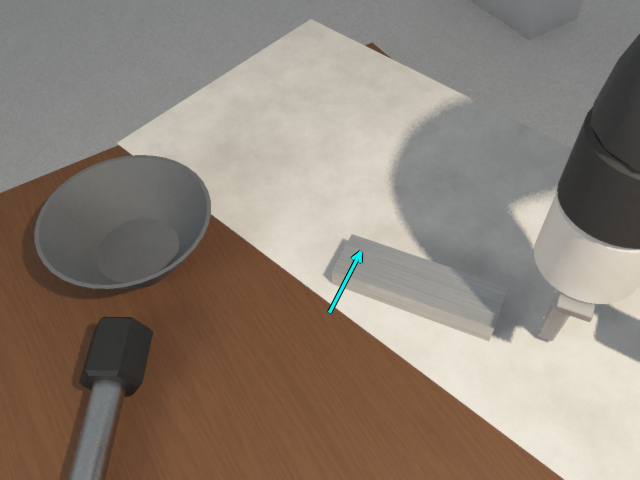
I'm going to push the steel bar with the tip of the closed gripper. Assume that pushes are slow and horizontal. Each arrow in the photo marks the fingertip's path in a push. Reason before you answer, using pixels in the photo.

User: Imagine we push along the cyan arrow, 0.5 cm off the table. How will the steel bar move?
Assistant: Center of mass: (417, 285)
Path: (329, 311) to (360, 252)
Looking along the push, its line passes 5.9 cm left of the center of mass.
Pushing on the left turns it clockwise.
Answer: It slides, and turns clockwise by about 25° (seen from above).
